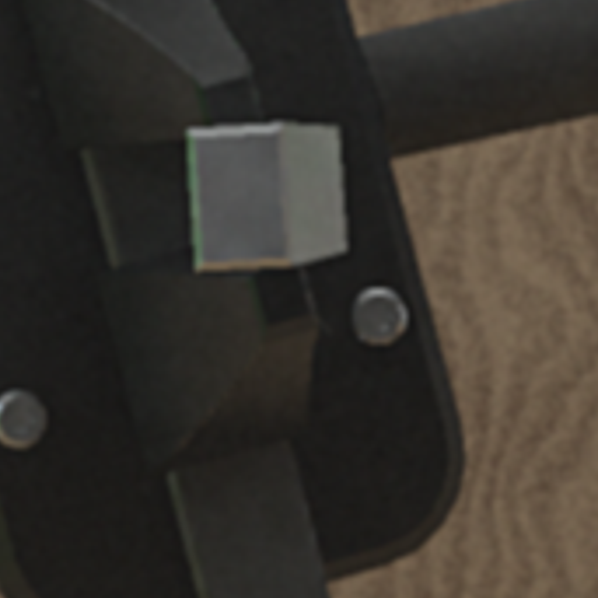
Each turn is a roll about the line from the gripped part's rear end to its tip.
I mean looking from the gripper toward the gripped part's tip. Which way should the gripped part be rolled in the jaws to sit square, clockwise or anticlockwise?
Clockwise
